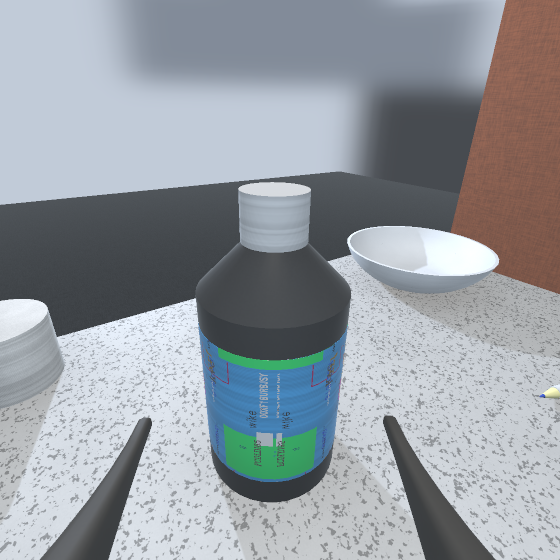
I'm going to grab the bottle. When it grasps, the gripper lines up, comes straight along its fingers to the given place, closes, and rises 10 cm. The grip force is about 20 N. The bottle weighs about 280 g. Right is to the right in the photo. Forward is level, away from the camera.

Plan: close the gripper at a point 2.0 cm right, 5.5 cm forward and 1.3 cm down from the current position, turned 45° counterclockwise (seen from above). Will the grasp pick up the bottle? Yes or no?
No
